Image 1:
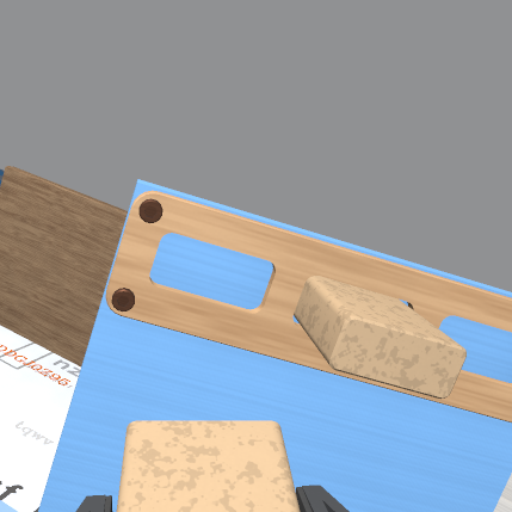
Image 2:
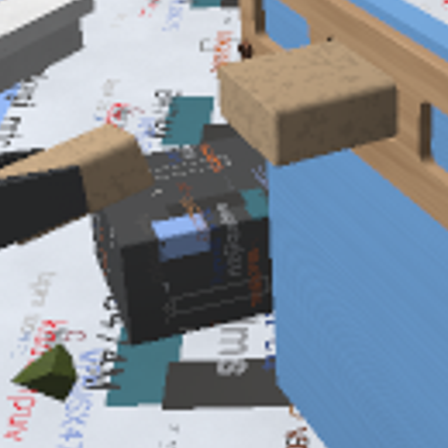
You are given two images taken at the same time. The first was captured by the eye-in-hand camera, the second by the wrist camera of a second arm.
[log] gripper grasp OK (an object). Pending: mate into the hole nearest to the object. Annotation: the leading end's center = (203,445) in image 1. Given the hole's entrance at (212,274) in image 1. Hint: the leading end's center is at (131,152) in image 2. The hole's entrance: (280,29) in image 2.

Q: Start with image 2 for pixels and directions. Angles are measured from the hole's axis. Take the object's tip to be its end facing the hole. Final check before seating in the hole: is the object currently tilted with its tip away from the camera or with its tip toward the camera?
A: It is tilted with its tip 5.1° toward the camera.
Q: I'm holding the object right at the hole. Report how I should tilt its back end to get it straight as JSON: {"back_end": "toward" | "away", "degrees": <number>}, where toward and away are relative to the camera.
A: {"back_end": "toward", "degrees": 5.1}
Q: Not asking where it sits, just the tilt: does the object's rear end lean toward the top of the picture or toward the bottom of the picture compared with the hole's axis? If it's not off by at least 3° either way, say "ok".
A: Down
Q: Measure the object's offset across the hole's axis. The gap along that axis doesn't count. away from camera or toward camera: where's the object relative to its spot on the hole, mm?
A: away from camera, 11 mm
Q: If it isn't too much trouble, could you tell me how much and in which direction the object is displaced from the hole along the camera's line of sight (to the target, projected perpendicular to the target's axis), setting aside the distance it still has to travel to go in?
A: 11 mm away from the camera
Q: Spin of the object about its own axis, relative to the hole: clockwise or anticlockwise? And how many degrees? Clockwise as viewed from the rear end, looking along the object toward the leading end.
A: Anticlockwise, 17.9°
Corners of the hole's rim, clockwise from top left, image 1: (163,229), (279,263), (260,316), (146,284)
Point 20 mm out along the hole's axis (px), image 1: (222,296)
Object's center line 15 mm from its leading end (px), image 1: (206,502)
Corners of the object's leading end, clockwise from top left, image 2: (109,123), (136,136), (155,183), (127,166)
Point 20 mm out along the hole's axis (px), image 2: (214,43)
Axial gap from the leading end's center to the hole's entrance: 46 mm
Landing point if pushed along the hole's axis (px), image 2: (284,115)
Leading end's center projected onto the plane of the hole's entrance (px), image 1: (187,354)
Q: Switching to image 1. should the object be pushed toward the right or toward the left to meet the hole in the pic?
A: toward the right
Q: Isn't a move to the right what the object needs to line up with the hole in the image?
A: Yes
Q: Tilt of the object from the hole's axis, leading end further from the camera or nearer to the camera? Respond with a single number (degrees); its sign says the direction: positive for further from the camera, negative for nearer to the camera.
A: -9.9
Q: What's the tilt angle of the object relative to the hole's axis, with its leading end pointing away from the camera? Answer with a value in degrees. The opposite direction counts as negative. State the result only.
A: -9.9
